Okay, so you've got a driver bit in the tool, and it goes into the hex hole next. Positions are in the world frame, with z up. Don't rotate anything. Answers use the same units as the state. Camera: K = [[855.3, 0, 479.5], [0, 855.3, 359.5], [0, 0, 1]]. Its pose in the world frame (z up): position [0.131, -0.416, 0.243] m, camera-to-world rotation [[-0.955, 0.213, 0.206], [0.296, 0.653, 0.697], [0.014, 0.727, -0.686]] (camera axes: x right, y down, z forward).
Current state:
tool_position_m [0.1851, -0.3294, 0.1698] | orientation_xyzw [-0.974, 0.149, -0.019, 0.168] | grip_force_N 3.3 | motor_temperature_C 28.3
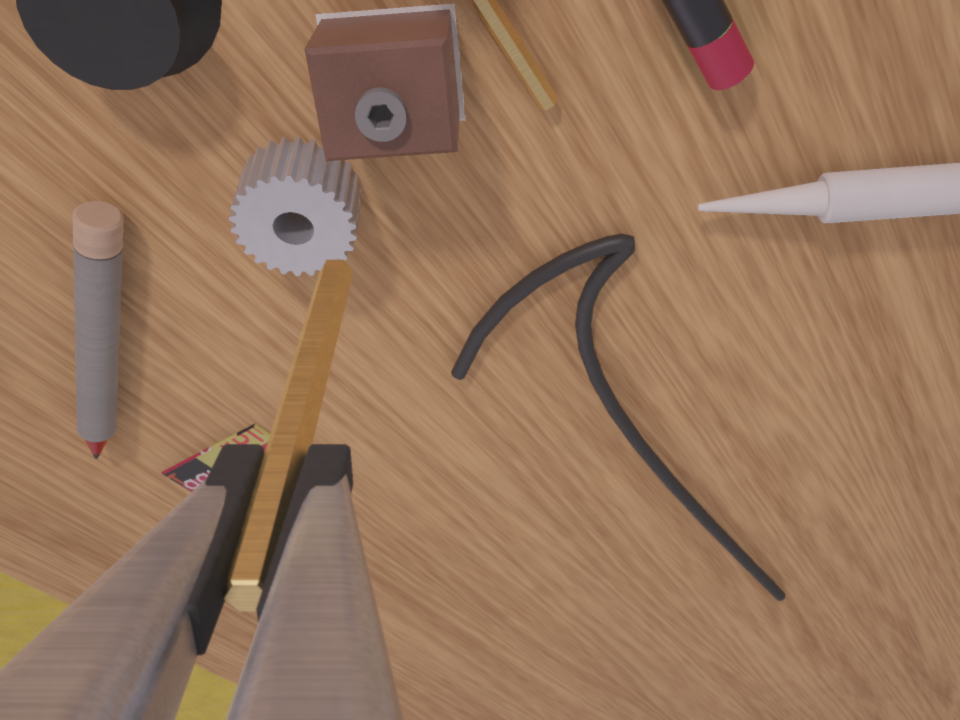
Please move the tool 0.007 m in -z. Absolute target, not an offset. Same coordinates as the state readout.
[0.1851, -0.3294, 0.1628]
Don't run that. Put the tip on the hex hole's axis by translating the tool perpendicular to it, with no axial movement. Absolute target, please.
[0.1849, -0.3288, 0.1699]
